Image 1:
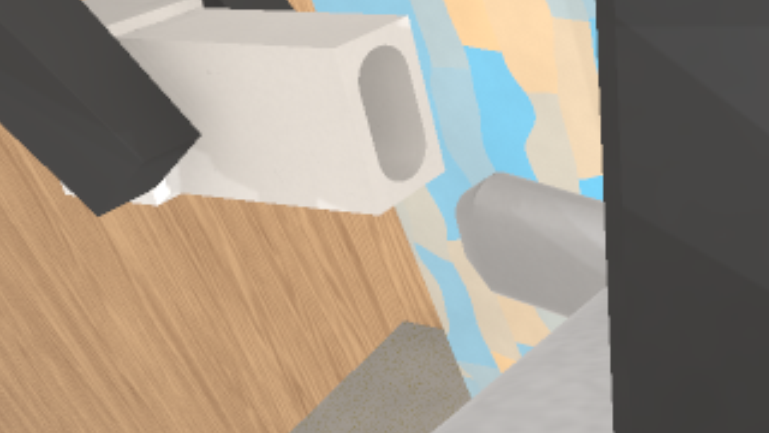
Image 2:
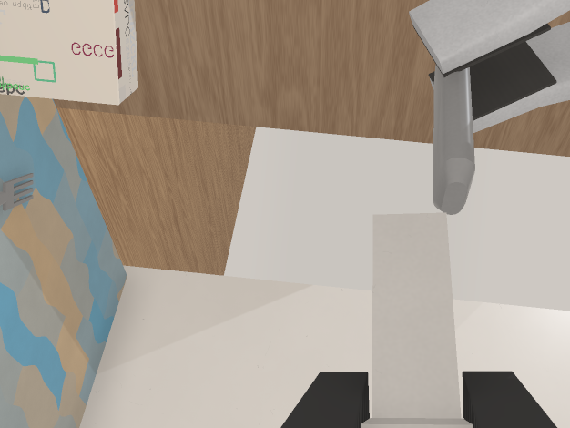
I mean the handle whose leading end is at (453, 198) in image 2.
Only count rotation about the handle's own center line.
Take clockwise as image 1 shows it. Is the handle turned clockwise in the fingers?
no
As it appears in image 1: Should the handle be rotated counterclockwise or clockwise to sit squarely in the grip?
clockwise
